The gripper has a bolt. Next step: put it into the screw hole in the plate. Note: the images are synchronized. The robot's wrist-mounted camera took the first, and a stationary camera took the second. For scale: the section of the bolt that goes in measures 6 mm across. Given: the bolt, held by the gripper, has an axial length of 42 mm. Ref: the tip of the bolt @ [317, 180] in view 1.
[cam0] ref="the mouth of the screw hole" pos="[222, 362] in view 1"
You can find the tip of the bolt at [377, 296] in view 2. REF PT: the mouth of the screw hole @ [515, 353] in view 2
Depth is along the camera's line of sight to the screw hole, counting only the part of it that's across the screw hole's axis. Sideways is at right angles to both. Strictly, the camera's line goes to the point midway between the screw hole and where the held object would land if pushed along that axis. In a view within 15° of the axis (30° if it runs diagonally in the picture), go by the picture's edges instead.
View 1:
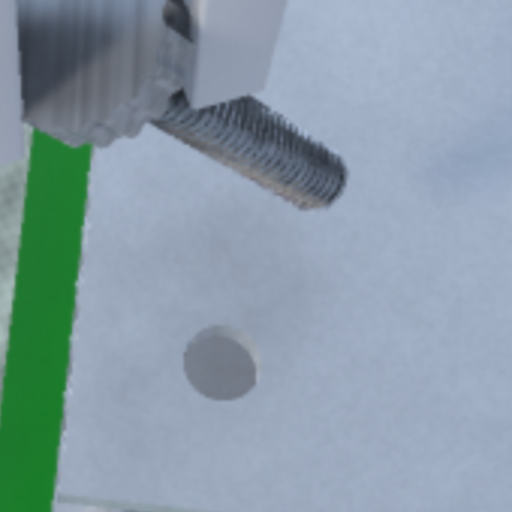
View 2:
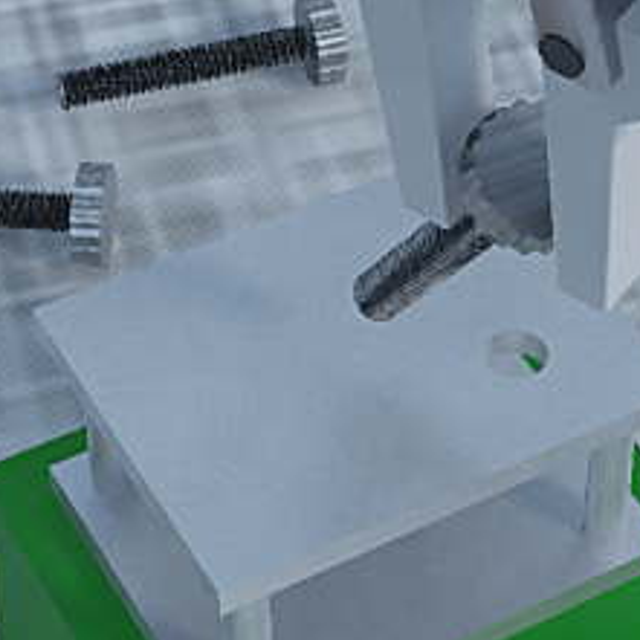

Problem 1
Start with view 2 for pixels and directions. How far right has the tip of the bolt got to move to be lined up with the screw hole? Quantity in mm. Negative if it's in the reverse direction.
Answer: 15.1
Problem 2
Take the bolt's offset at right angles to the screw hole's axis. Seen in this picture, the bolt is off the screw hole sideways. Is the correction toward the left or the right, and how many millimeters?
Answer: Toward the right, 15.1 mm
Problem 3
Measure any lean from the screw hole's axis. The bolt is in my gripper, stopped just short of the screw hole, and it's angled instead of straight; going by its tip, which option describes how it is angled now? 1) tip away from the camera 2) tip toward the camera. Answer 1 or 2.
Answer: 1
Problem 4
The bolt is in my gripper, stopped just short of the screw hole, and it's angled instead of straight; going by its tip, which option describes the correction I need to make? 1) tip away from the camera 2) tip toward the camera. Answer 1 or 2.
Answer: 2
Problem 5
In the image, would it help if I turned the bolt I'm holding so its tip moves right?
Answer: Yes
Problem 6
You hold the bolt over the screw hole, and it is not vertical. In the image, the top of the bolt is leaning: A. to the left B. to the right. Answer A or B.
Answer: B
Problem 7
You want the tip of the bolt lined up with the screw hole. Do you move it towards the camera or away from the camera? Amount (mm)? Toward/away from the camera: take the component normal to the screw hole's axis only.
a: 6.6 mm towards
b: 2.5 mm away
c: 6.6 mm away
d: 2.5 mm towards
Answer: b
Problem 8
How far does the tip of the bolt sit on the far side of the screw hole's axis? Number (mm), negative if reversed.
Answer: -2.5
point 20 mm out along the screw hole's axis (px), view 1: [252, 297]
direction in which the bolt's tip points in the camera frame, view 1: [0.50, 0.13, 0.86]
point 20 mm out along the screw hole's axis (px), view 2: [523, 224]
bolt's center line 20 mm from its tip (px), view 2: [451, 239]
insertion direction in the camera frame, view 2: [-0.08, 0.74, 0.67]
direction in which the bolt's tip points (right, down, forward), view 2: [-0.45, 0.34, 0.82]
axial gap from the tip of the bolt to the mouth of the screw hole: 11.1 mm
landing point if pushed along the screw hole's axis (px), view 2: [376, 367]
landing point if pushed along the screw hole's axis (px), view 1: [297, 222]
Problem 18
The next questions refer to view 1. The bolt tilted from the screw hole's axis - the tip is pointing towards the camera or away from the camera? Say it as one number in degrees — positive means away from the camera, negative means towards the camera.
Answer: 18.9
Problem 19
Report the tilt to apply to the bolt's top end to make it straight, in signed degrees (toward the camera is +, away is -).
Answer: -18.9°
